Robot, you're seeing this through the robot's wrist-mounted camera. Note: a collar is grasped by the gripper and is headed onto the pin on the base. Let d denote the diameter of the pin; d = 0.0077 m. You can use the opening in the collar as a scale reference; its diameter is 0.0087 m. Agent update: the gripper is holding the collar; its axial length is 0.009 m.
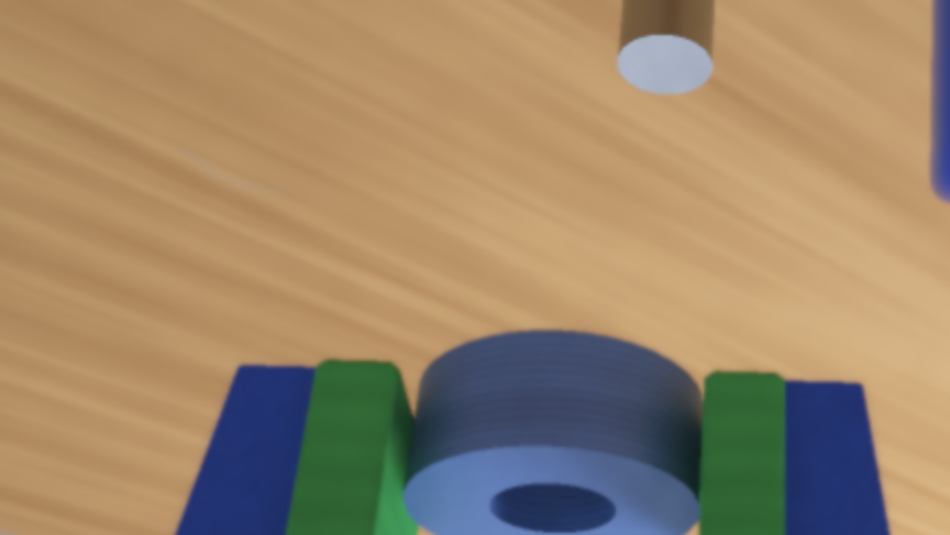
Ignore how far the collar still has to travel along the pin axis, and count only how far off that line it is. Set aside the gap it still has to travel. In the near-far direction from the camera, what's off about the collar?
It's too far from the camera.
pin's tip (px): (664,65)
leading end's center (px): (562,395)
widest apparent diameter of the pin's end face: 95 px
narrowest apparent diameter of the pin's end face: 59 px
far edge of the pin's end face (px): (661,93)
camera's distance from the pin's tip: 13.6 cm
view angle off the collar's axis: 63°
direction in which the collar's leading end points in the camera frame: [-0.01, -0.83, 0.55]
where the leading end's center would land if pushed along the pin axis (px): (592,76)
